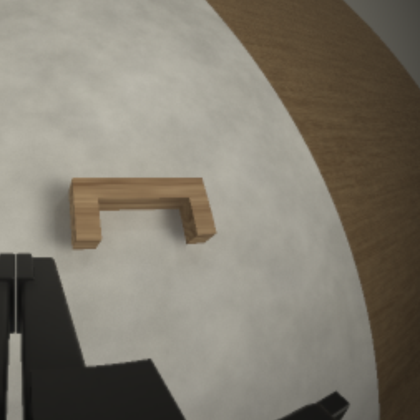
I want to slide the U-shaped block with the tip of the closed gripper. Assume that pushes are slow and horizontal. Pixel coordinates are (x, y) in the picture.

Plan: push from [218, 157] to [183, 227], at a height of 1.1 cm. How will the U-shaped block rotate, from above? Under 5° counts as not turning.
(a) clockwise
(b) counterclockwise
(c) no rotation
a
